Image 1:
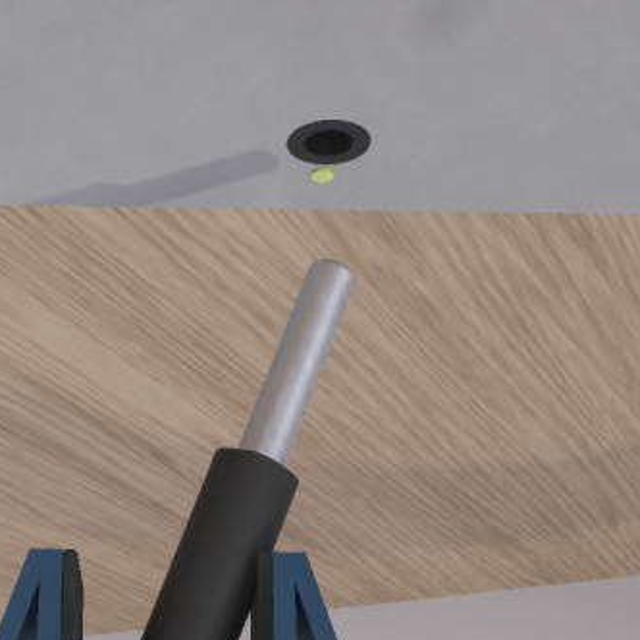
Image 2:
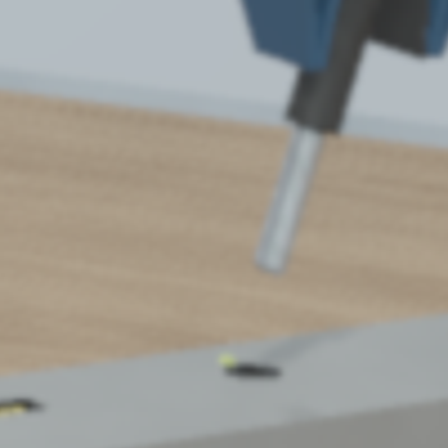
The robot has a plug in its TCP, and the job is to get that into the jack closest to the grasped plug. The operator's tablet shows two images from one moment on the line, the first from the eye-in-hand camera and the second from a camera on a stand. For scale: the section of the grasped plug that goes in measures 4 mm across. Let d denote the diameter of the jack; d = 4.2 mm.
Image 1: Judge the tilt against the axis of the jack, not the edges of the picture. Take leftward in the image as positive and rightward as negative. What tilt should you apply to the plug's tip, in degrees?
21°
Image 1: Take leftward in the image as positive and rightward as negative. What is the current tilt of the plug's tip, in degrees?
-21°
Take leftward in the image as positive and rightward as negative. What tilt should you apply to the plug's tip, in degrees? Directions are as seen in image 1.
21°
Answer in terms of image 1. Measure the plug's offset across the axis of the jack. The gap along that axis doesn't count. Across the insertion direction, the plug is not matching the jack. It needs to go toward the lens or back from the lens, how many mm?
Back from the lens, 2.2 mm.
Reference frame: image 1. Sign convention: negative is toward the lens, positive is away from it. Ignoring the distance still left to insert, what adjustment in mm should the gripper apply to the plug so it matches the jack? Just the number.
2.2
